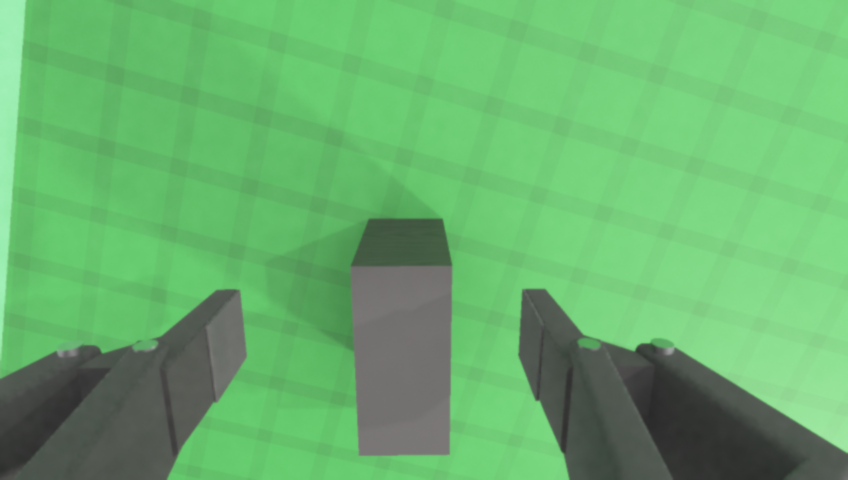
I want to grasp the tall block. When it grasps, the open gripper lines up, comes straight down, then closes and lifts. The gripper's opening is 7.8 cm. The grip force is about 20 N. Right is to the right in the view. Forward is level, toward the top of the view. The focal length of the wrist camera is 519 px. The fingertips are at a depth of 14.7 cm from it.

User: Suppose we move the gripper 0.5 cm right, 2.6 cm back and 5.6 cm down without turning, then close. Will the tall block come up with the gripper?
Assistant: Yes.

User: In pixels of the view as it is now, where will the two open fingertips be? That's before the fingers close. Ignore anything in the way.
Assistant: (308, 323) and (503, 322)

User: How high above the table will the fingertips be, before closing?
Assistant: 2.5 cm

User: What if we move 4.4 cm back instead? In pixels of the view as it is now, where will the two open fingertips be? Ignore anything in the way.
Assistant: (257, 455) and (512, 453)

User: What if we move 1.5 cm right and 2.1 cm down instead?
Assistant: (311, 295) and (552, 294)
